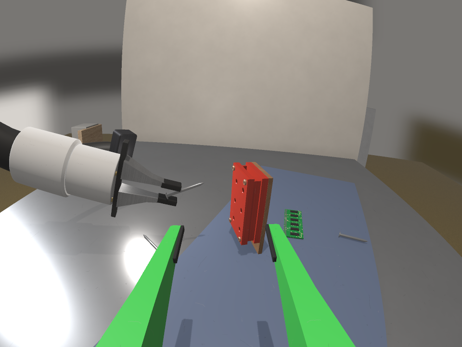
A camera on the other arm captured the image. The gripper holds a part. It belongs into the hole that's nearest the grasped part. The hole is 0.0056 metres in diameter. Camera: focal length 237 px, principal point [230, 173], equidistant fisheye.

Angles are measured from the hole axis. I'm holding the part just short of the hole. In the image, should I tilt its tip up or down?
Down
